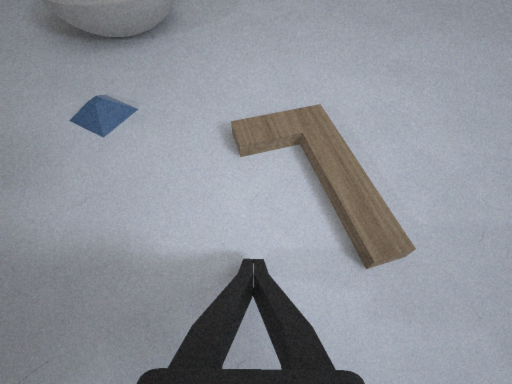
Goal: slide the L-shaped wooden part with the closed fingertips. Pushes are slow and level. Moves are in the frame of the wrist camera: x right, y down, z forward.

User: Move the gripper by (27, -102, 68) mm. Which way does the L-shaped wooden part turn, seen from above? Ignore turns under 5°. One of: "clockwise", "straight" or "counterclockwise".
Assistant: clockwise

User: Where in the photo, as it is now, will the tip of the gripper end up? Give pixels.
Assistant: (286, 123)

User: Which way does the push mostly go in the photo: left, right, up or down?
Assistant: up

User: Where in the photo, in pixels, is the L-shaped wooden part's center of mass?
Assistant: (317, 161)

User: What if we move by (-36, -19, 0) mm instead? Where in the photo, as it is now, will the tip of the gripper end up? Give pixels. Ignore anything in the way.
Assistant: (191, 237)

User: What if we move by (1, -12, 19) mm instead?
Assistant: (255, 242)
